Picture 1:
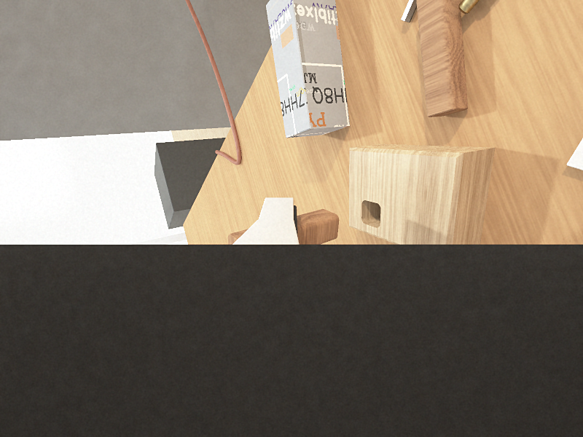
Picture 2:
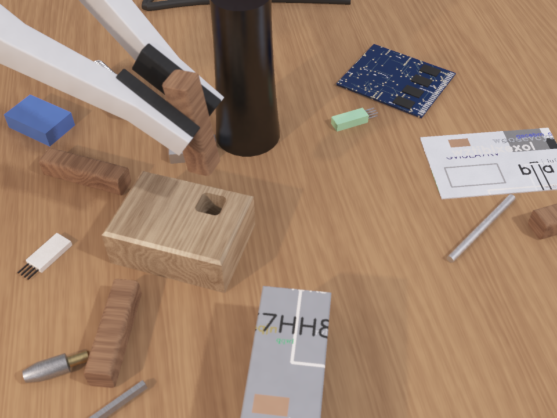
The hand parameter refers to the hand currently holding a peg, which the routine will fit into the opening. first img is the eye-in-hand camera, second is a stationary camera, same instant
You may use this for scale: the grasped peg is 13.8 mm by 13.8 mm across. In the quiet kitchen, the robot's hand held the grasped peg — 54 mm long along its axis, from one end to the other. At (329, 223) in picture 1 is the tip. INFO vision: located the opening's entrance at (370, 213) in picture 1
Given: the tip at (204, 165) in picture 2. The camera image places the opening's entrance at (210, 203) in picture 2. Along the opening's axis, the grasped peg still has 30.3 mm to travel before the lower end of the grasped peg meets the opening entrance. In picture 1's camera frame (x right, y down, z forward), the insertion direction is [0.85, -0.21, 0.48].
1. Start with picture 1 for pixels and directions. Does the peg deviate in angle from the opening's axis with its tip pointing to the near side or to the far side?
far side
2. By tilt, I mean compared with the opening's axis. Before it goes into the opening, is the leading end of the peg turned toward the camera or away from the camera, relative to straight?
away
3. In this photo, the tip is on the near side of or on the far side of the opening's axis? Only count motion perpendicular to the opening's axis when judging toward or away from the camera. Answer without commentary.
near side
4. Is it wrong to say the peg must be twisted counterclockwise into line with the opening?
No
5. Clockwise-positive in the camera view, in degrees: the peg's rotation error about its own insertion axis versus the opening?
6°
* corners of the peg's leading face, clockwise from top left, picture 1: (321, 208), (339, 215), (337, 239), (320, 230)
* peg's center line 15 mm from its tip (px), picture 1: (307, 230)
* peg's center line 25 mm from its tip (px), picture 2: (193, 128)
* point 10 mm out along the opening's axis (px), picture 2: (209, 191)
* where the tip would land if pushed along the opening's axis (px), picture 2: (209, 205)
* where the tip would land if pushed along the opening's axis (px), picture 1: (371, 212)
